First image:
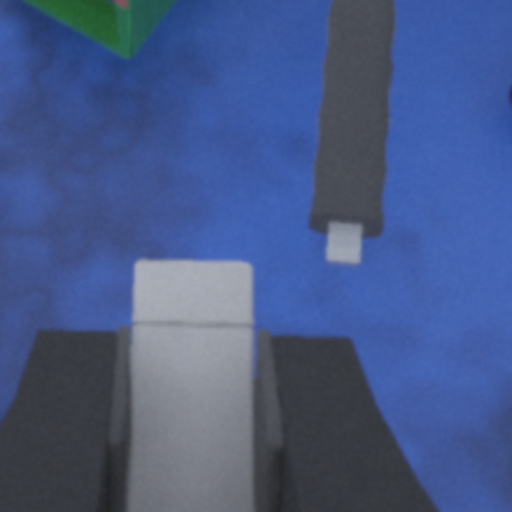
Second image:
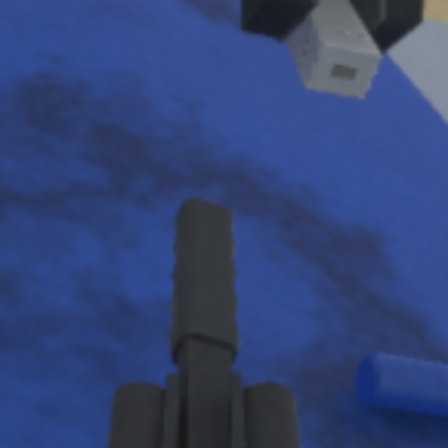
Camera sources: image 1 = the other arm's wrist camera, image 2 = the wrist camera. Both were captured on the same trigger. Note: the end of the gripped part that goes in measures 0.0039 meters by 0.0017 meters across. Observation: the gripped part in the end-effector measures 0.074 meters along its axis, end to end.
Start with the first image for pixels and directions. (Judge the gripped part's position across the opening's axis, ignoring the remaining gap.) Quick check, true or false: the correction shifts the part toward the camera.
True
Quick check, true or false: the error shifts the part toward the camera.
False
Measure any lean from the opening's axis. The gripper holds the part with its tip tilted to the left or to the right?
The tip is tilted to the left.
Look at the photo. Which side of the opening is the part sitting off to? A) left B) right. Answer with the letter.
B
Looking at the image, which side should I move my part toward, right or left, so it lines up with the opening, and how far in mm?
Left, 16.1 mm
